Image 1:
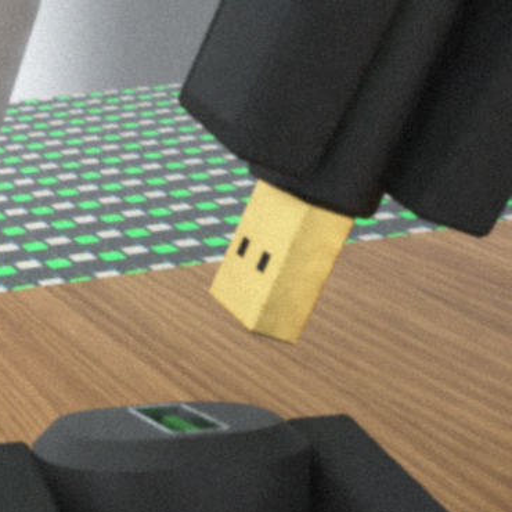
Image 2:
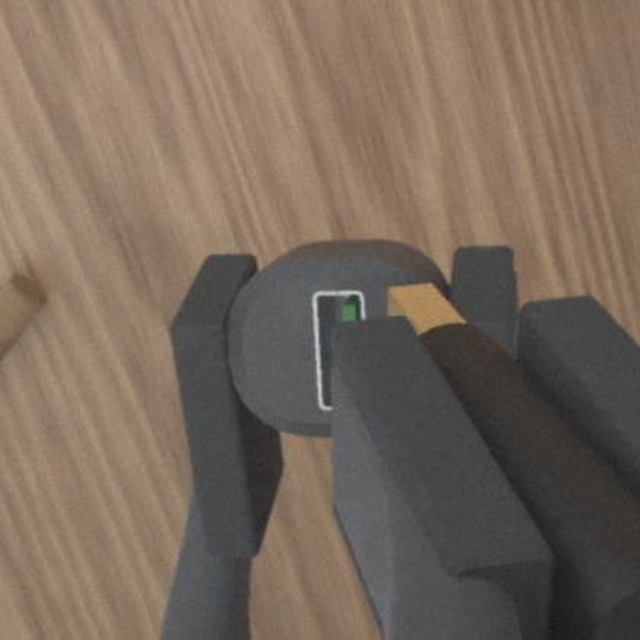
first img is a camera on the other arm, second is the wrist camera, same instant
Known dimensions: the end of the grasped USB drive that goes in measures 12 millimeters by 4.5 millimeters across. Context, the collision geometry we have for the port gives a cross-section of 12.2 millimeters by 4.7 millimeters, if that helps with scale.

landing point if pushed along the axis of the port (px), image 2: (417, 325)
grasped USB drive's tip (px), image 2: (410, 341)
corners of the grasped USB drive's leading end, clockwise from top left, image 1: (207, 293), (249, 306), (296, 347), (249, 332)
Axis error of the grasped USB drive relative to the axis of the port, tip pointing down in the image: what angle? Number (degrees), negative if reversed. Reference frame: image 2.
-11
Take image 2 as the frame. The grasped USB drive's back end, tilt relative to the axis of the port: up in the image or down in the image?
down
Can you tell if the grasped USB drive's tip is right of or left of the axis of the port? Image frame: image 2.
right
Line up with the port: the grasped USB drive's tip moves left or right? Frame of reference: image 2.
left
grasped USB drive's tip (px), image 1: (249, 318)
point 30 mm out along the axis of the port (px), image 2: (288, 424)
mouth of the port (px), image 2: (341, 351)
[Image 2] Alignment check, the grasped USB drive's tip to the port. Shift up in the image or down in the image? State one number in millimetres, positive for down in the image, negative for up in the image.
3.3
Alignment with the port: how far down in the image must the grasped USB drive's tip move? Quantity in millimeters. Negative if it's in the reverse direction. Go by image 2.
3.3
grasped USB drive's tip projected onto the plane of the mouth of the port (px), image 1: (251, 405)
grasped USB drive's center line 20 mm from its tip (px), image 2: (480, 436)
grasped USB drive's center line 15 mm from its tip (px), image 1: (320, 163)
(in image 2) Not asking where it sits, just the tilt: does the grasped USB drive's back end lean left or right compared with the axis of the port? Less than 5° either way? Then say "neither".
right
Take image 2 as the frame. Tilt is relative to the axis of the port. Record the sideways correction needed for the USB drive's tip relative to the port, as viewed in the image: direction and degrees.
Right, 22°
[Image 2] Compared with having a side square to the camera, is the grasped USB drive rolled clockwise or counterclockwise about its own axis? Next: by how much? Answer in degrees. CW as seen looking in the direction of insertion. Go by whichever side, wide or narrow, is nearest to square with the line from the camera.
clockwise, 32°
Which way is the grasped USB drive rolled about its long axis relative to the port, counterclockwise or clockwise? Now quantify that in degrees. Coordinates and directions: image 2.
clockwise, 1°
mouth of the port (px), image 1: (175, 418)
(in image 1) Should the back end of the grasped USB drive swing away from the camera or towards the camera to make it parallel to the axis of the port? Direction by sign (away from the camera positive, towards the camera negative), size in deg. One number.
5
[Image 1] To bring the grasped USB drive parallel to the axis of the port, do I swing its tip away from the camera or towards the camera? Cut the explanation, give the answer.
towards
